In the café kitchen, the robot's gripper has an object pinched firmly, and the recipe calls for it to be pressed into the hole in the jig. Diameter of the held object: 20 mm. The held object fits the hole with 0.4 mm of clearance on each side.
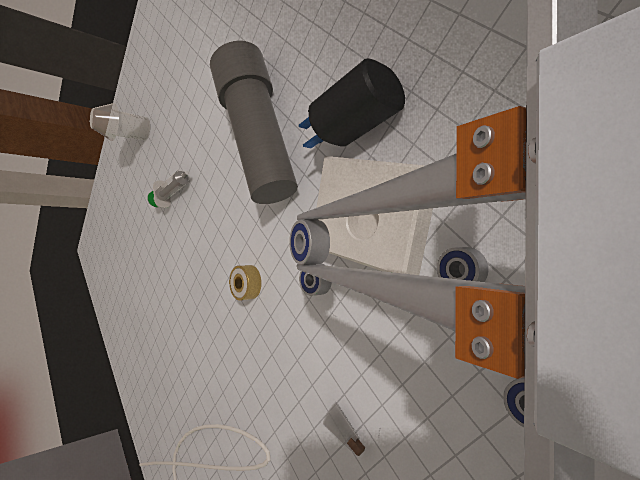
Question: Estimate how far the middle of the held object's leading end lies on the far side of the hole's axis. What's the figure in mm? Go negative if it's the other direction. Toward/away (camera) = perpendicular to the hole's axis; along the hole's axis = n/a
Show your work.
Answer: Leading end at (318, 242), hole at (361, 219)
Gap along the axis ≈ 38.8 mm
Pushed straight in, it lands at (371, 242)
Its miss has a component of 10.5 px closer to the camera
Scale that way ≈ 1.51 px/mm
Offset = 10.5 / 1.51 = 7.0 mm
So: -7.0
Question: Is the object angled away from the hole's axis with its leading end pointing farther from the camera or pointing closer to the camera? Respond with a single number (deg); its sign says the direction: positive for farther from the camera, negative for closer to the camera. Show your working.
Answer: Leading end at (318, 242)
10 mm back along its center line: (298, 242)
If it were straight, that would be at (301, 242)
The difference has a component of 3.6 px farther from the camera
At about 1.54 px/mm, that's 3.6 / 1.54 = 2.3 mm
Its tail end leans asin(2.3 / 10) = 13° that way, so its leading end points closer to the camera
So: -13
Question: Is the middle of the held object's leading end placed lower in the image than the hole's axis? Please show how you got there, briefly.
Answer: Leading end at (318, 242), hole at (361, 219)
Gap along the axis ≈ 38.8 mm
Pushed straight in, it lands at (371, 242)
Its miss has a component of 22.4 px down in the image
Scale that way ≈ 1.9 px/mm
Offset = 22.4 / 1.9 = 11.8 mm
So: Yes
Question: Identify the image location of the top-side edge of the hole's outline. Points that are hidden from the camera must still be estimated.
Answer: (362, 200)
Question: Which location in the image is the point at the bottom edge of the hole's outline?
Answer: (360, 239)
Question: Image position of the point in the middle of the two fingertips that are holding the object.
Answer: (301, 242)
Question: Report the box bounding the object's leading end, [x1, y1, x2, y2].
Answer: [307, 220, 330, 263]
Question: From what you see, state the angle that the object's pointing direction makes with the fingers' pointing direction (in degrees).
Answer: 87 deg
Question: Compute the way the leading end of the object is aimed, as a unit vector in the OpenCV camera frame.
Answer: [0.87, -0.01, 0.50]
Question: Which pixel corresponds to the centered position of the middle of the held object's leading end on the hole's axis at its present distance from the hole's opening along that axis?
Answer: (308, 216)
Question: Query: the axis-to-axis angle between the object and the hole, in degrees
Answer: 14 deg
